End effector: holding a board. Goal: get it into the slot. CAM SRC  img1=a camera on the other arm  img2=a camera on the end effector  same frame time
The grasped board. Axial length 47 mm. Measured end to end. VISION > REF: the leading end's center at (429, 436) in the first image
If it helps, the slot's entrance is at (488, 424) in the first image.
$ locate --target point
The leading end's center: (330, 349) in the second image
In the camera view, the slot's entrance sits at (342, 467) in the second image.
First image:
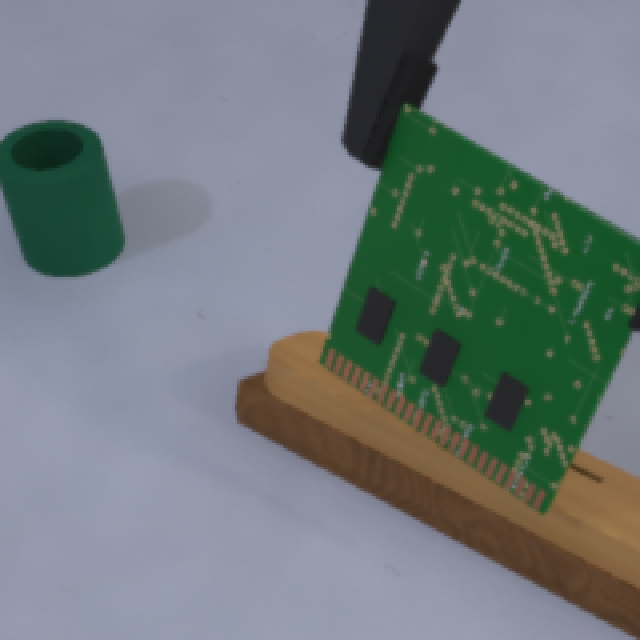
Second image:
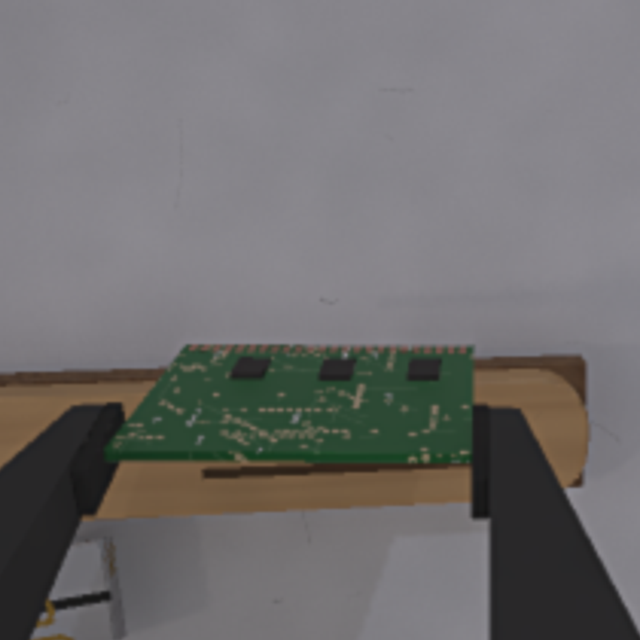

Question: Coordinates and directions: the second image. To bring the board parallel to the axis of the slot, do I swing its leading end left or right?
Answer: Left

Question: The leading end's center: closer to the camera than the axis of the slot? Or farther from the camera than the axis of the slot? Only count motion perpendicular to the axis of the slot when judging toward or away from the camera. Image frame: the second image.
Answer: Closer

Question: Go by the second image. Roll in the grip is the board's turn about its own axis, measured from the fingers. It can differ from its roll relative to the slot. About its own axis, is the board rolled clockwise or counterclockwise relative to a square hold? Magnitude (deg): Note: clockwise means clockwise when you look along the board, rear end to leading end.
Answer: 0.0°

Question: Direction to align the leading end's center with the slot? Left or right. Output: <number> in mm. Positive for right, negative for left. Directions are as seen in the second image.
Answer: 1.3

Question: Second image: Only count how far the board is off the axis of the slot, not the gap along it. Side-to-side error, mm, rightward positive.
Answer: -1.3 mm

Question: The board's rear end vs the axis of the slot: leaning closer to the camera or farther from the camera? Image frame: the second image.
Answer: Farther

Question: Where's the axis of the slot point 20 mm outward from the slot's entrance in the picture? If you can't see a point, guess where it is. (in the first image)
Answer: (514, 326)

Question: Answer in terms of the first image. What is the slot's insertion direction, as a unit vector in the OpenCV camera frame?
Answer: [-0.22, 0.81, 0.55]

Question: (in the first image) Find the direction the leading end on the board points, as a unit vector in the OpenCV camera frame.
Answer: [-0.34, 0.75, 0.57]

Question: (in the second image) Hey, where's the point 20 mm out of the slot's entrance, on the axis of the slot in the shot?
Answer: (343, 512)

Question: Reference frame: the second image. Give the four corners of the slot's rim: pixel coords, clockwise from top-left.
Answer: (202, 468), (477, 456), (477, 467), (203, 479)

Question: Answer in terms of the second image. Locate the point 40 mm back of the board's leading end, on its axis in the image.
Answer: (295, 437)

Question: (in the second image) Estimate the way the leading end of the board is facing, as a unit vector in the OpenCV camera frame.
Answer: [0.00, -0.32, 0.95]

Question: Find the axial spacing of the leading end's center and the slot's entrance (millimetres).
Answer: 5.6 mm

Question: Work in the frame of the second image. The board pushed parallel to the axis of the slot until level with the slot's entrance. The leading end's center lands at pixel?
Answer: (330, 340)

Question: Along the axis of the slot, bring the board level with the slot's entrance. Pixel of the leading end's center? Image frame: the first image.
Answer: (422, 464)
